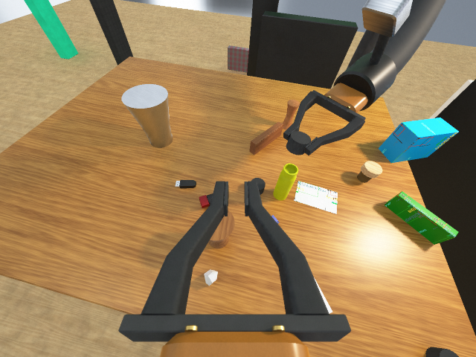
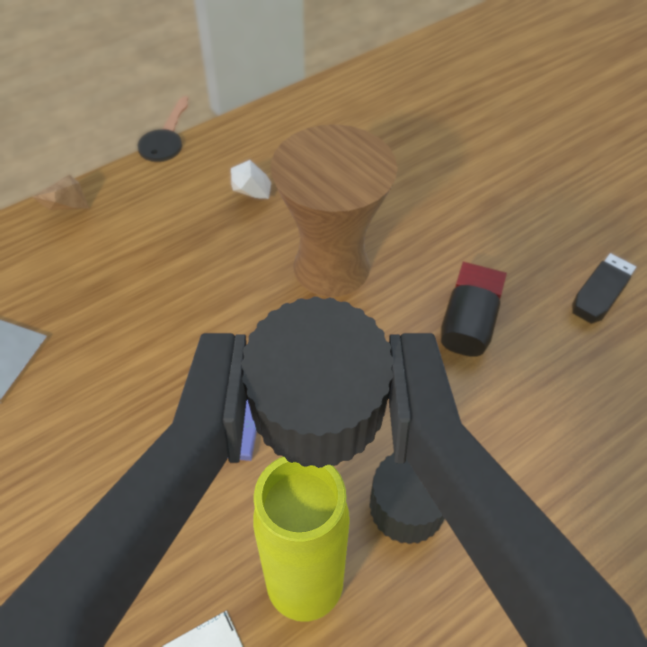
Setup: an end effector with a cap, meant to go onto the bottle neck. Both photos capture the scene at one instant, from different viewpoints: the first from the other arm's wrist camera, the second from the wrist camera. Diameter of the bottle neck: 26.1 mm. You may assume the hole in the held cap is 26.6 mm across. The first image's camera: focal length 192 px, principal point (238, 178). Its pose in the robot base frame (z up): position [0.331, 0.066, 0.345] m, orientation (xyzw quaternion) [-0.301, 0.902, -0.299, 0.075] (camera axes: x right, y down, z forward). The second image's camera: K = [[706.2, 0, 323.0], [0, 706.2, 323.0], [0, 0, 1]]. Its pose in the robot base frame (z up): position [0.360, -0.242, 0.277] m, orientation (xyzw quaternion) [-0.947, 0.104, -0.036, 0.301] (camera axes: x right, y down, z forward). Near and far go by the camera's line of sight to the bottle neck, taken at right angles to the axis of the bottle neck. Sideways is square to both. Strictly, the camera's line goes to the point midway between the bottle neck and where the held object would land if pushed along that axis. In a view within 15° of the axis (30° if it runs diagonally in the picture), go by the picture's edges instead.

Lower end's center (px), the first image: (295, 148)
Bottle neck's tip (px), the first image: (291, 168)
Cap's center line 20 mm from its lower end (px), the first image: (300, 138)
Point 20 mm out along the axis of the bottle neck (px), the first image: (294, 161)
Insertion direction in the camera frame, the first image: [-0.05, 0.59, 0.81]
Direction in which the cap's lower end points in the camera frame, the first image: [-0.14, 0.64, 0.75]
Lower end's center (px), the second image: (318, 401)
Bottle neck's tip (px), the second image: (300, 494)
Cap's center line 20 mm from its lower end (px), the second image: (317, 365)
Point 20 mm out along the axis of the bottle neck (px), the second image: (298, 465)
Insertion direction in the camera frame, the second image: [-0.01, 0.58, 0.82]
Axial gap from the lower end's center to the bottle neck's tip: 48.3 mm
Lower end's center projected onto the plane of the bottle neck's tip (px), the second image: (318, 484)
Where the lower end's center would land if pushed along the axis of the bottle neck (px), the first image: (287, 167)
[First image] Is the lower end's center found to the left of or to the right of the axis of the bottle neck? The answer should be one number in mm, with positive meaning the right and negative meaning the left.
-5.9
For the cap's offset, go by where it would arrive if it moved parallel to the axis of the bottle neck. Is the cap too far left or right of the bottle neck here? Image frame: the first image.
left
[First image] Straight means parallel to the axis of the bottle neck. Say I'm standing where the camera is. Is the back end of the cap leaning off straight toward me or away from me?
Away
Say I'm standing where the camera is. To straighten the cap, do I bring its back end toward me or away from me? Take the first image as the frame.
Toward
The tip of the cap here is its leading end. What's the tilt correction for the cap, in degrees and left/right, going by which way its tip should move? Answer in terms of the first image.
3° right
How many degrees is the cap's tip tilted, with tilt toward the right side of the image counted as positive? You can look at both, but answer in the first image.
-3°
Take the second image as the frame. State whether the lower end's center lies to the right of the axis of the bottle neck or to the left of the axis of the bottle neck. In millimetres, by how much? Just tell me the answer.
Right, 5.2 mm
